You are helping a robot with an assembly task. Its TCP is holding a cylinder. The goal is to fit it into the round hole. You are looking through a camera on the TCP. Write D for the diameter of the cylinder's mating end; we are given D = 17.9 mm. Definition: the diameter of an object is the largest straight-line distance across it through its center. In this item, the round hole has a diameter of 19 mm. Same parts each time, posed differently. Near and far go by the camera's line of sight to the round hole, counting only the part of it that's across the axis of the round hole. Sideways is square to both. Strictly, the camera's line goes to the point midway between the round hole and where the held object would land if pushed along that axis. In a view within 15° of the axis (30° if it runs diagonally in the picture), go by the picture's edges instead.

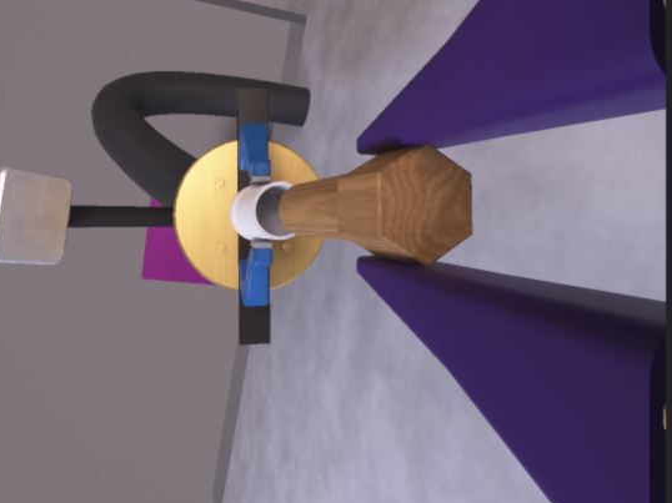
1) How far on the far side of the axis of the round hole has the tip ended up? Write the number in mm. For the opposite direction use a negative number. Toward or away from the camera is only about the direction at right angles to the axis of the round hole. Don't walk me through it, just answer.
3.5

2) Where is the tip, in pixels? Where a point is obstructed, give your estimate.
[301, 209]

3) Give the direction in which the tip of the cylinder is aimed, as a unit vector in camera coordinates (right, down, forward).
[-0.29, 0.02, 0.96]

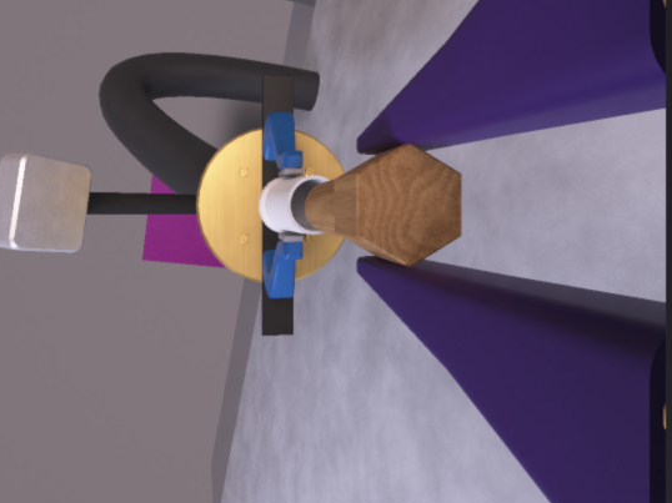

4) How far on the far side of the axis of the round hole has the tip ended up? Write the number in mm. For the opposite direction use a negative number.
2.2

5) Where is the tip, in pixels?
[328, 207]

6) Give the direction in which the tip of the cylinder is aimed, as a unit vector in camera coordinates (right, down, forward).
[-0.12, 0.01, 0.99]

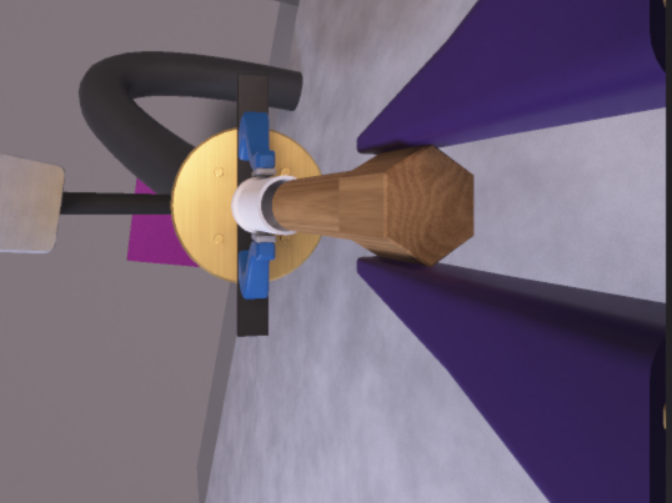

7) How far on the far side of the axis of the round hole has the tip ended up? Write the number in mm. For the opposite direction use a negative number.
0.0

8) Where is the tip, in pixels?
[295, 205]

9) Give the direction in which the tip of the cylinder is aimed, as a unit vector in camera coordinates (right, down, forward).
[-0.33, 0.00, 0.94]

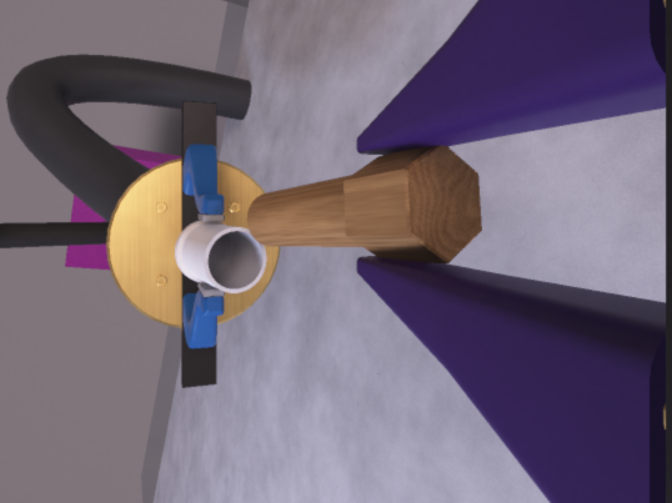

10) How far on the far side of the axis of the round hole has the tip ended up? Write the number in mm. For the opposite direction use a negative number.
8.1

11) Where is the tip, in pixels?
[268, 219]

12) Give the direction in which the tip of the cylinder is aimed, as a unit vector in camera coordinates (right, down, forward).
[-0.50, 0.07, 0.86]

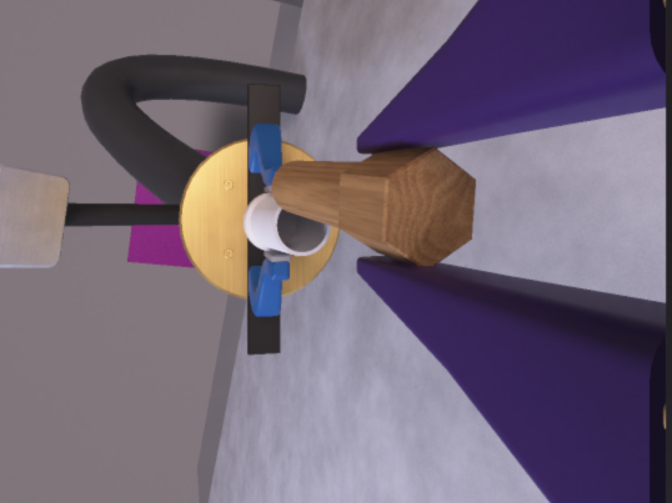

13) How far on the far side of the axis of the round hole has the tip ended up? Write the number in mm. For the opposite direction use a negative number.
-3.5

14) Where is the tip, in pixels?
[294, 186]

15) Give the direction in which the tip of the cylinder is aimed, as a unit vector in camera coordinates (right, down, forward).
[-0.34, -0.10, 0.94]

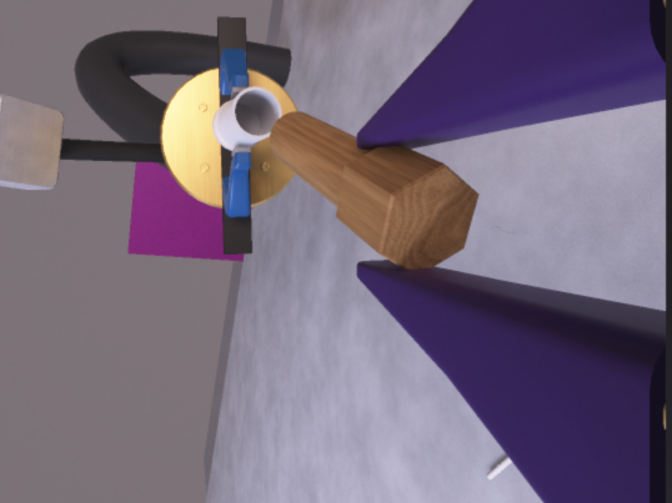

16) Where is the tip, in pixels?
[292, 137]

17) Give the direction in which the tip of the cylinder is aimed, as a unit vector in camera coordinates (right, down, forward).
[-0.35, -0.35, 0.87]

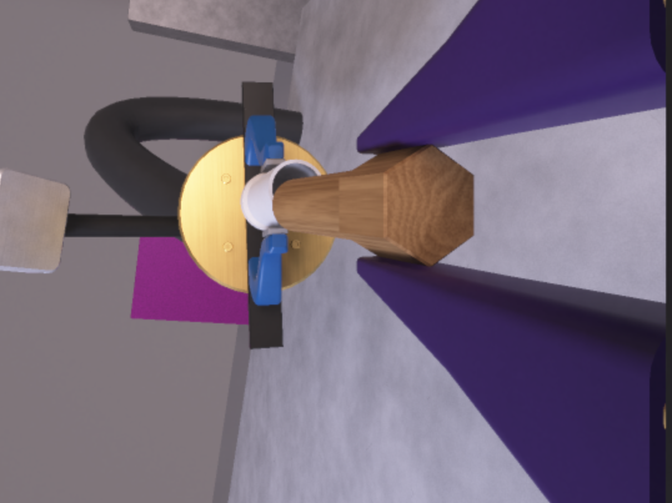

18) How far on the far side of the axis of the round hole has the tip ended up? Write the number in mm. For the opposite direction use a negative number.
-4.4

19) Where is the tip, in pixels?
[295, 205]

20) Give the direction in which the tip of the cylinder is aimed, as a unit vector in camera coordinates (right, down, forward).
[-0.33, 0.00, 0.94]

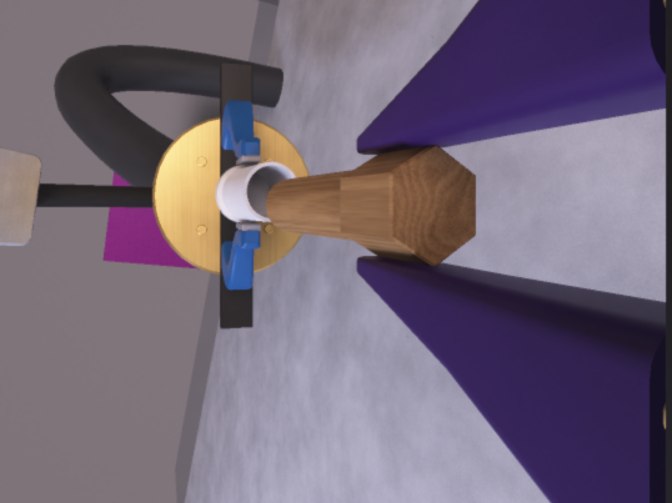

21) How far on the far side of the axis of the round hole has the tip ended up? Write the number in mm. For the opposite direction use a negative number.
2.2

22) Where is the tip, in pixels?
[288, 205]

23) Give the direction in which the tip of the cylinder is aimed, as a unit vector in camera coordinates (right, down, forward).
[-0.38, 0.00, 0.93]
